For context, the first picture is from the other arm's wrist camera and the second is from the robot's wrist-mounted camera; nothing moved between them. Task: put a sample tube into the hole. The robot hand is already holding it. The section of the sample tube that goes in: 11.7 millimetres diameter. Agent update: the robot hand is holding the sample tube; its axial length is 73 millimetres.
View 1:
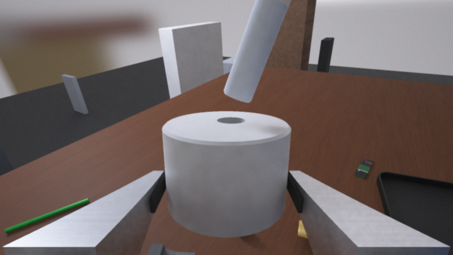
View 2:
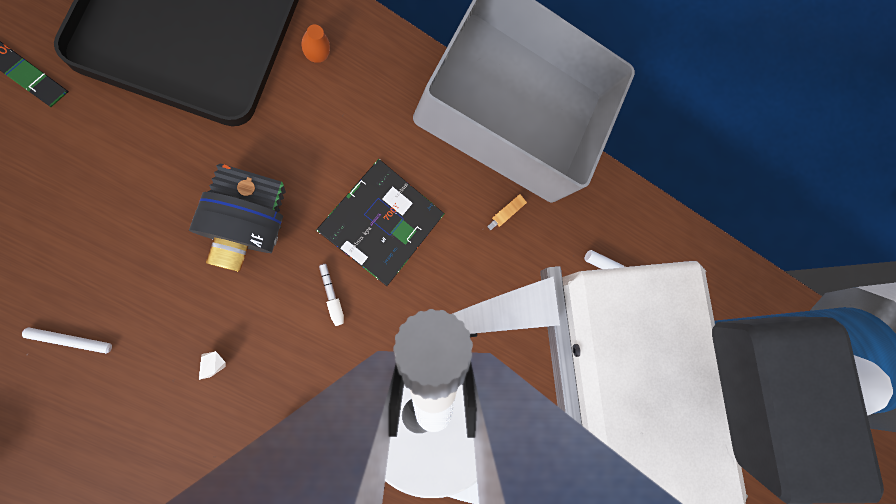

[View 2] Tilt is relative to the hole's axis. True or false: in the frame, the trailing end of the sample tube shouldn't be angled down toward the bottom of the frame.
False
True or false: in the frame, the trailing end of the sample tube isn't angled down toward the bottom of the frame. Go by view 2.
True
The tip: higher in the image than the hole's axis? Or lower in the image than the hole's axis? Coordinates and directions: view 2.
Higher
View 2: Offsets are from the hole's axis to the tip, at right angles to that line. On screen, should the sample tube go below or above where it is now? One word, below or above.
below
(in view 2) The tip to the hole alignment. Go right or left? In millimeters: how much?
5.0 mm left
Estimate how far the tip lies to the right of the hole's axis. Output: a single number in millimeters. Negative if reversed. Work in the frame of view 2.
5.0
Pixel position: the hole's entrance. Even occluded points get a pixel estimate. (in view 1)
(231, 120)
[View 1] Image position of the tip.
(236, 97)
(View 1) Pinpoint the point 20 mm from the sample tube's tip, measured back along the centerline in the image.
(255, 47)
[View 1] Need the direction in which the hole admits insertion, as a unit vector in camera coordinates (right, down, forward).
[0.00, 0.97, 0.26]
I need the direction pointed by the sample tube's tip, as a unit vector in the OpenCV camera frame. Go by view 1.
[-0.34, 0.90, 0.27]
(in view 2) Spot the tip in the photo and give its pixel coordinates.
(433, 413)
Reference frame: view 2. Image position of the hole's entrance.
(419, 415)
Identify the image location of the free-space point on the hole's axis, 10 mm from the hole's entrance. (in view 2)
(418, 421)
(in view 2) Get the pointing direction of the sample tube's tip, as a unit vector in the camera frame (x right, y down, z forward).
[-0.03, 0.48, 0.88]
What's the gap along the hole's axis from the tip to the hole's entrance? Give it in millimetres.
10.4 mm
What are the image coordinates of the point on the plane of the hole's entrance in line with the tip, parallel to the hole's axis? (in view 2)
(433, 407)
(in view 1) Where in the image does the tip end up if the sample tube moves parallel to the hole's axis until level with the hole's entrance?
(236, 123)
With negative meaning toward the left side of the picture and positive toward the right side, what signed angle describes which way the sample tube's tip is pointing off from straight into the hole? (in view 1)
-19.7°
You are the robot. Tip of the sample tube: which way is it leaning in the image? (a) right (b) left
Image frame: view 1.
b
